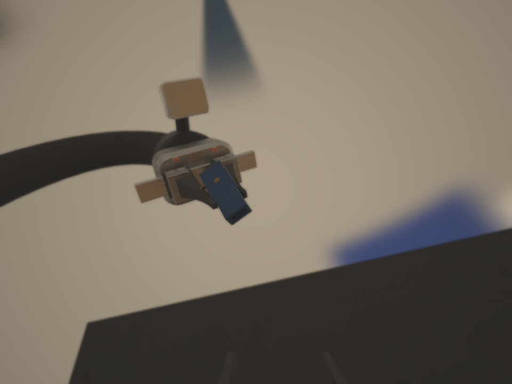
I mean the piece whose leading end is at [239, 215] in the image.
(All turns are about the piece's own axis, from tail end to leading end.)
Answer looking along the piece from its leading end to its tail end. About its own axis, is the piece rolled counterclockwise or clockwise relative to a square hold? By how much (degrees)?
25° counterclockwise

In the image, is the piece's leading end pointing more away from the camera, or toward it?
toward

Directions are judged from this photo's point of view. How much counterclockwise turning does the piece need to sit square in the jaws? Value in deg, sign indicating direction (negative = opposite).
-25
